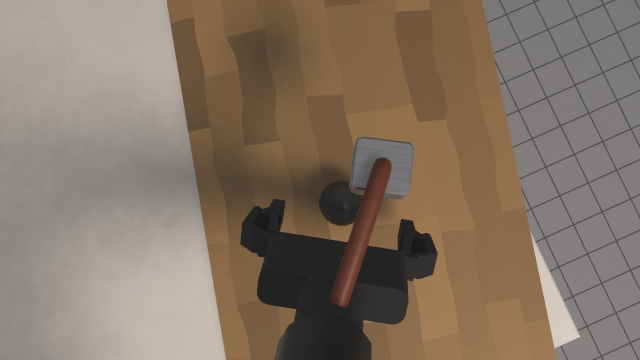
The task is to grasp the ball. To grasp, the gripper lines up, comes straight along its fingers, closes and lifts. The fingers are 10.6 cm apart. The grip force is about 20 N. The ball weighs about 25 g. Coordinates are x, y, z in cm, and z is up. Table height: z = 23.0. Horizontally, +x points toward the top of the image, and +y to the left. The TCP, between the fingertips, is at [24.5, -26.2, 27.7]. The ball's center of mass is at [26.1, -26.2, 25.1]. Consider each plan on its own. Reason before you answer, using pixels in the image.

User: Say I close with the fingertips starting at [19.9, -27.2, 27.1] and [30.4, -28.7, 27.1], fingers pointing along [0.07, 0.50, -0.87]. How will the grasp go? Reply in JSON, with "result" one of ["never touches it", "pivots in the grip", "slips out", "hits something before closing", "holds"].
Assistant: Open fingertips: [353, 269] and [368, 155]
Their height above the table: 4.1 cm
Way in: clear.
Between the pads: nothing. They close 0.4 cm short of it.
Answer: {"result": "never touches it"}

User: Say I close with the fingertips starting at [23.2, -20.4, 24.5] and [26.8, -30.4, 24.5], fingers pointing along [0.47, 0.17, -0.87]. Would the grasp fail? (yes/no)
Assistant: Open fingertips: [281, 233] and [385, 196]
Their height above the table: 1.5 cm
Way in: clear.
The fingers overlap it by 2.3 cm from their tips.
Width at the pads: 4.2 cm
Once gripped, the pads press on it head-on.
Weight: about 25 g
Center of mass: [341, 203]
The pads can hold that.
Answer: no

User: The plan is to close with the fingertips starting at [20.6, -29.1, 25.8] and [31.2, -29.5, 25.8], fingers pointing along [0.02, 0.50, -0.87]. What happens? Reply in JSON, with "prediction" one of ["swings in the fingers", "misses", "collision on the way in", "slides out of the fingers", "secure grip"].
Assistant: Open fingertips: [372, 261] and [376, 148]
Their height above the table: 2.8 cm
Way in: clear.
Between the pads: nothing. They close 0.5 cm short of it.
Answer: {"prediction": "misses"}

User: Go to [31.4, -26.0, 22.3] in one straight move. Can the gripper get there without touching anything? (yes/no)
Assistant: Path of the gripper's tip: [341, 218] to [338, 151]
Height above the table: 4.7 cm to -0.7 cm
After 6.9 cm, a finger hits the table at [273, 164].
Answer: no

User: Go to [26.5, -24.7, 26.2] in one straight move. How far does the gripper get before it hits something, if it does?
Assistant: Path of the gripper's tip: [341, 218] to [325, 197]
Height above the table: 4.7 cm to 3.2 cm
Nothing is in the way.
Answer: All the way
